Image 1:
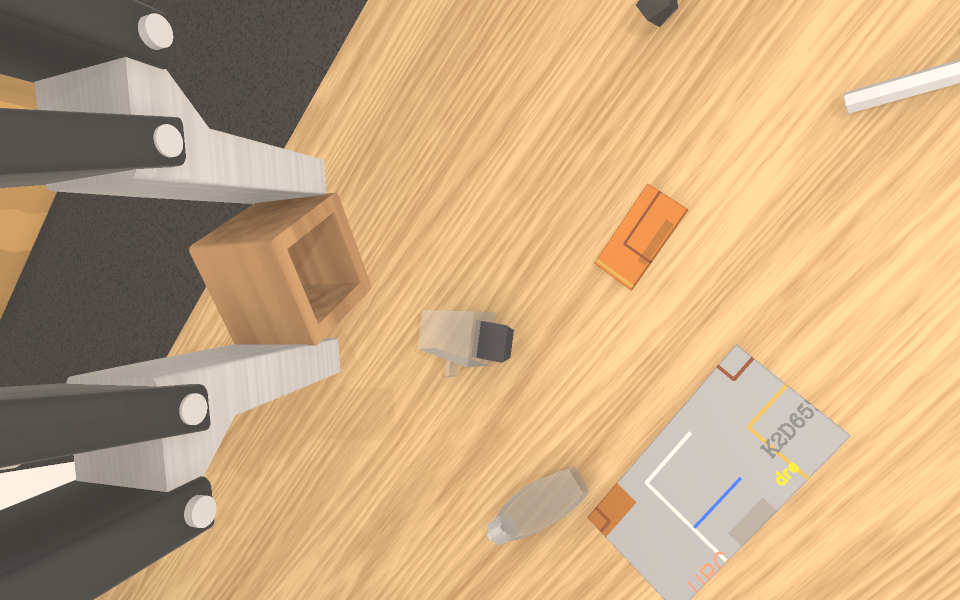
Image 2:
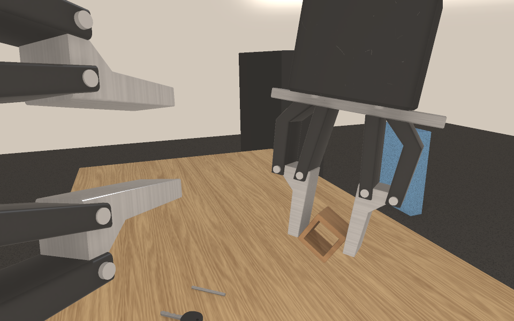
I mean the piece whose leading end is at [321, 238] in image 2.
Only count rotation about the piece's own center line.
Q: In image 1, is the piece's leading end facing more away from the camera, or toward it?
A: Away

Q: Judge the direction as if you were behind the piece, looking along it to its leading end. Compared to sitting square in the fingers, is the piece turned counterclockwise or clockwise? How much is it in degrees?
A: Counterclockwise, 26.3°

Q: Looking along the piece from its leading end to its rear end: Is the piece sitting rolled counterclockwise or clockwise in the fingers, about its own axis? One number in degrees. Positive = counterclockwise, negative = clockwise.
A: -26.3
